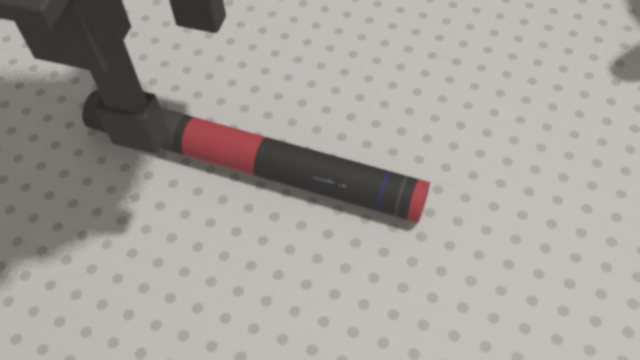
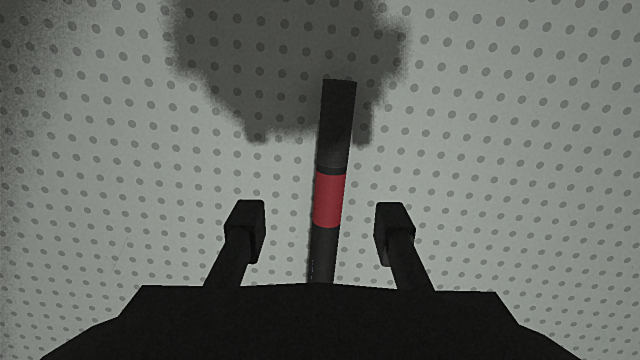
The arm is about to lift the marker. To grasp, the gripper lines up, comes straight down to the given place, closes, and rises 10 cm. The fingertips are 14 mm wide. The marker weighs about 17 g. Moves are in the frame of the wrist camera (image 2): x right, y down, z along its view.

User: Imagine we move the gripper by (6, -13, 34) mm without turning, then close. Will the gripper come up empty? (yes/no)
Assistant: yes
